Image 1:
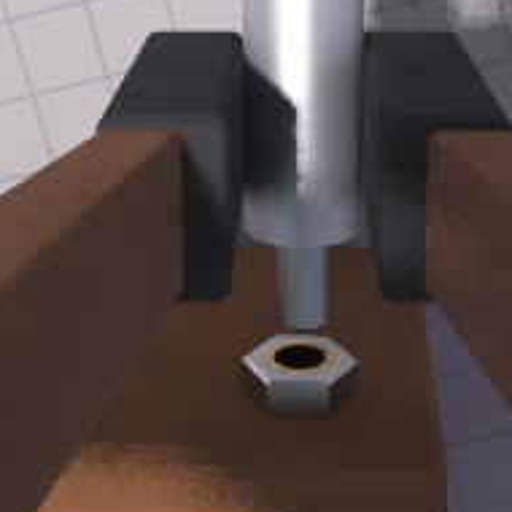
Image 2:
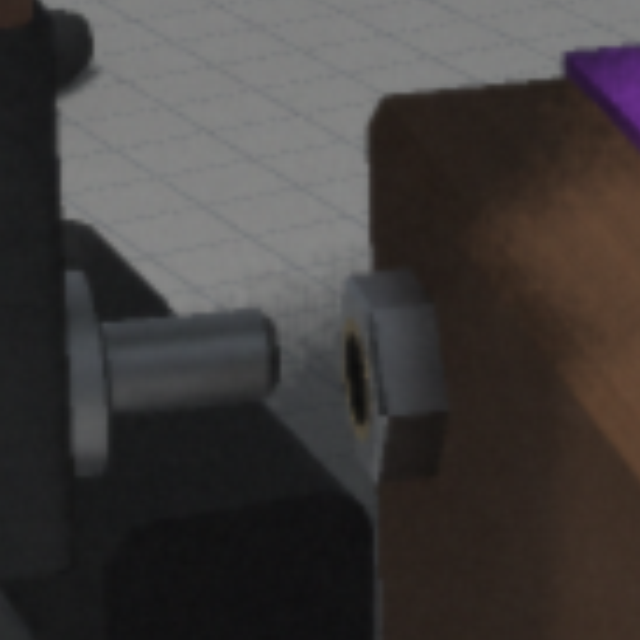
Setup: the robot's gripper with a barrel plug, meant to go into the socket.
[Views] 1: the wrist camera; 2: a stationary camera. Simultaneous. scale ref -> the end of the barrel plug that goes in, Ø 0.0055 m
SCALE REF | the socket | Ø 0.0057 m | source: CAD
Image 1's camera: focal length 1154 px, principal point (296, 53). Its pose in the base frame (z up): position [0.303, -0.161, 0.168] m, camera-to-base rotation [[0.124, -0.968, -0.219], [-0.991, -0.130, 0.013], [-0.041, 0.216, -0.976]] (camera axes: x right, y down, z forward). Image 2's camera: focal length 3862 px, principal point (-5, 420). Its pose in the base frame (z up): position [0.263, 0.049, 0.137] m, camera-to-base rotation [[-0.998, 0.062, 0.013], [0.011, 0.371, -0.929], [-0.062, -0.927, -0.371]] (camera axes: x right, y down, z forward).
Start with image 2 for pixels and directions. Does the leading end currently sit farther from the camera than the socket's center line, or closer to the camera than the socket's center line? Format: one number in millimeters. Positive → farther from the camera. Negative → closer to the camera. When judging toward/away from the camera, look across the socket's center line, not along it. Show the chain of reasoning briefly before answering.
Image 2: leading end at (274, 352), socket at (356, 379)
Image 1: leading end at (302, 324), socket at (299, 357)
Let g be the gap along the axis, d the offset away from image 2's camera, and s the offset downward in image 2
s ≈ -2.1 mm
In image 2 it looks 4.7 mm out along the axis: 0.98 g + 0.19 d = 4.7
In image 1 it looks 0.3 mm across the axis (right is positive): 0.94 d - 0.33 s = 0.3
Solving: g = 4.9 mm, d = -0.4 mm
Answer: -0.4

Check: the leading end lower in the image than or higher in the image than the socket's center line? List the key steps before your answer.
Leading end at (274, 352), socket at (356, 379)
Gap along the axis ≈ 4.9 mm
Pushed straight in, it lands at (354, 343)
Its miss has a component of 35.8 px up in the image
Scale that way ≈ 16.92 px/mm
Offset = 35.8 / 16.92 = 2.1 mm
Answer: higher
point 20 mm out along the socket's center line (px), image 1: (300, 180)
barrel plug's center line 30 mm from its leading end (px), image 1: (302, 45)
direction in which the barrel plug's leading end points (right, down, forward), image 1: [0.00, 0.98, 0.22]
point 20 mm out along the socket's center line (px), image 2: (22, 415)
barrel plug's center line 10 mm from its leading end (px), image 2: (106, 370)
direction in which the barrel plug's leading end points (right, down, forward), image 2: [0.99, -0.11, 0.10]
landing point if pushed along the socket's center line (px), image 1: (302, 366)

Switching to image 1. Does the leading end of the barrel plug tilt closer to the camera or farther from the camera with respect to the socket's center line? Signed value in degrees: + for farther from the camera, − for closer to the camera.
0

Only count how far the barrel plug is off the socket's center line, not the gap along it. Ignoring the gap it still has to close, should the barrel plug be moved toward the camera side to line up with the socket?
No

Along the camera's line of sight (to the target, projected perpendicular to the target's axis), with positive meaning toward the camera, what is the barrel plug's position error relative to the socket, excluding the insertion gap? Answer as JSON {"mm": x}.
{"mm": 2.2}
